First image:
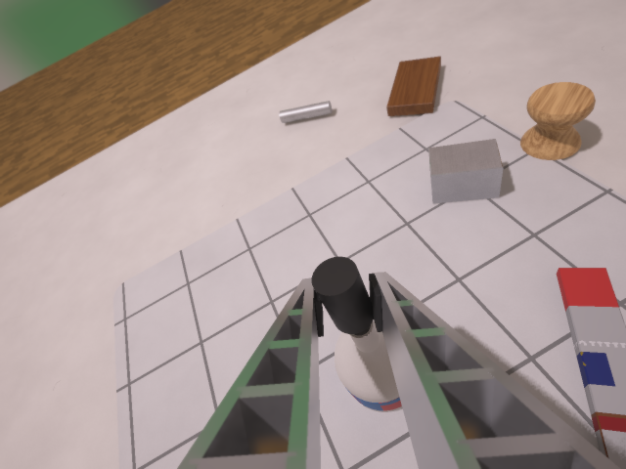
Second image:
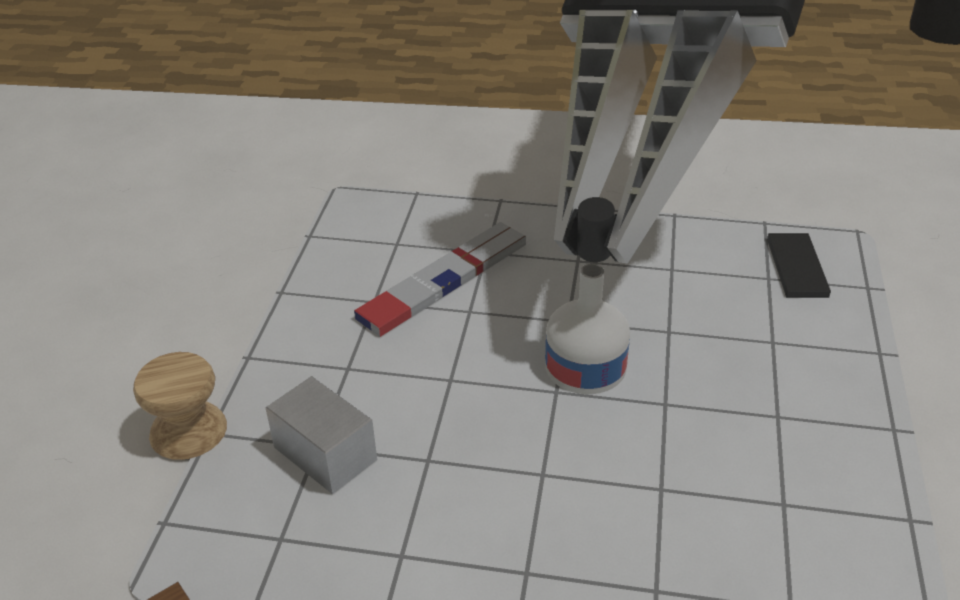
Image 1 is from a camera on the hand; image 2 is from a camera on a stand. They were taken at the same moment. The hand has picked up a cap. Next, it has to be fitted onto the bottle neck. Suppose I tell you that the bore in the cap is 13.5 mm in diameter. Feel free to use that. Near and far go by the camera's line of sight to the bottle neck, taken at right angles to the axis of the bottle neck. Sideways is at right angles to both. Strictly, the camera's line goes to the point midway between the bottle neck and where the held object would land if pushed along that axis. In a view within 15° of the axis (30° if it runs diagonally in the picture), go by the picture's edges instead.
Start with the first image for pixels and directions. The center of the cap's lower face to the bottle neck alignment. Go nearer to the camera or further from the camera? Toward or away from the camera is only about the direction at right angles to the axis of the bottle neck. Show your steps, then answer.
The first image: leading end at (353, 315), bottle neck at (359, 324)
The second image: leading end at (594, 250), bottle neck at (592, 270)
Let g be the gap along the axis, d the offset away from the first image's camera, and s the offset to the right in the first image
s ≈ -0.3 mm
In the first image it looks 4.4 mm out along the axis: 0.43 g + 0.9 d = 4.4
In the second image it looks 10.0 mm out along the axis: 0.78 g - 0.62 d + 0.07 s = 10.0
Solving: g = 12.1 mm, d = -0.9 mm
Answer: Further
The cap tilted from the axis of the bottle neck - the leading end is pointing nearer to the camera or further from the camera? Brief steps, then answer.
Leading end at (353, 315)
20 mm back along its center line: (339, 286)
If it were straight, that would be at (342, 291)
The difference has a component of 6.2 px further from the camera
At about 2.38 px/mm, that's 6.2 / 2.38 = 2.6 mm
Its tail end leans asin(2.6 / 20) = 7° that way, so its leading end points nearer to the camera
Answer: Nearer
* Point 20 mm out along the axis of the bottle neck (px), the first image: (349, 304)
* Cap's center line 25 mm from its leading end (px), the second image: (596, 212)
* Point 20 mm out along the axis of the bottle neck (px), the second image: (594, 238)
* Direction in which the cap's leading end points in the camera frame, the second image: [0.05, 0.68, 0.73]
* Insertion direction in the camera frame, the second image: [0.02, 0.76, 0.64]
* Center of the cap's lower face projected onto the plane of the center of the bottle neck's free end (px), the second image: (593, 269)
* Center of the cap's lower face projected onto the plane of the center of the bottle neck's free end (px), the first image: (359, 326)
